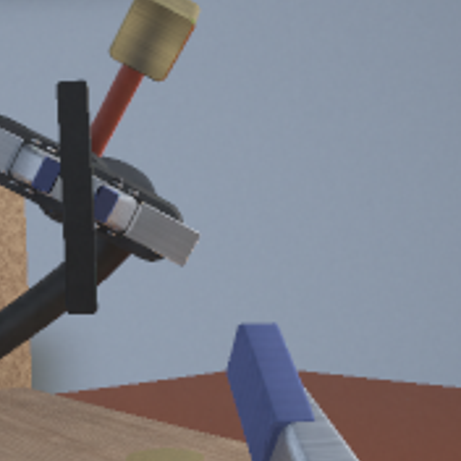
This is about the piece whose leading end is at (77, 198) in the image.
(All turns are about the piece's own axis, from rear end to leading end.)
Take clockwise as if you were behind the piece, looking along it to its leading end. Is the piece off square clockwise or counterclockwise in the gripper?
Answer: clockwise
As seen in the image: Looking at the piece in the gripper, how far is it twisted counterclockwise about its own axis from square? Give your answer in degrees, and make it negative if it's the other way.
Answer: 30.0
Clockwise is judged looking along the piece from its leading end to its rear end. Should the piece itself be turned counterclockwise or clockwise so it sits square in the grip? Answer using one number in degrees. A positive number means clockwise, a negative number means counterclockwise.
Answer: 30.0
